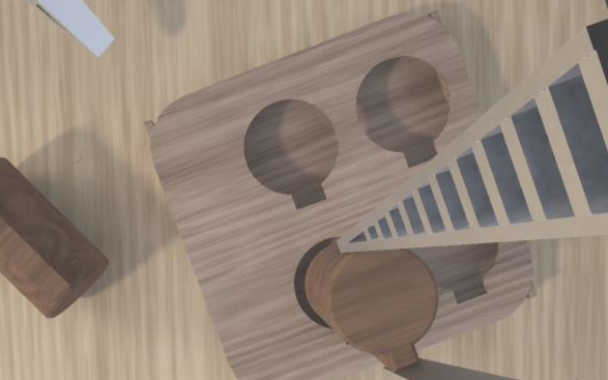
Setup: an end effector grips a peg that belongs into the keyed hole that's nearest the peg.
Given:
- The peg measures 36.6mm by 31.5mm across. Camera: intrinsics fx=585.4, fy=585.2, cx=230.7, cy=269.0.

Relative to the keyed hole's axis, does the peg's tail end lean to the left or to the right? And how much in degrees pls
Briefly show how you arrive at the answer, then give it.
Leading end at [346, 283]
50 mm back along its center line: [378, 297]
If it were straight, that would be at [377, 297]
The difference has a component of 0.1 px to the right
At about 3.47 px/mm, that's 0.1 / 3.47 = 0.0 mm
Its tail end leans asin(0.0 / 50) = 0° that way
Answer: 0°
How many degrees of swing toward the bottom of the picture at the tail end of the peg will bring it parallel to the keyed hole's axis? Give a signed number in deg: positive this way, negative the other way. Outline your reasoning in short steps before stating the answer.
Leading end at [346, 283]
50 mm back along its center line: [378, 297]
If it were straight, that would be at [377, 297]
The difference has a component of 0.5 px toward the bottom of the picture
At about 3.44 px/mm, that's 0.5 / 3.44 = 0.1 mm
Its tail end leans asin(0.1 / 50) = 0° that way
Answer: 0
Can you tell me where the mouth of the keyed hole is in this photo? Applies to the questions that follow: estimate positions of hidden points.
[341, 283]
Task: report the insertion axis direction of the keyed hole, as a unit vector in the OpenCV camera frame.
[0.01, -0.05, 1.00]
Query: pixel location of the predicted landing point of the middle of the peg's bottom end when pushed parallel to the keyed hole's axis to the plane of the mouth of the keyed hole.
[345, 283]
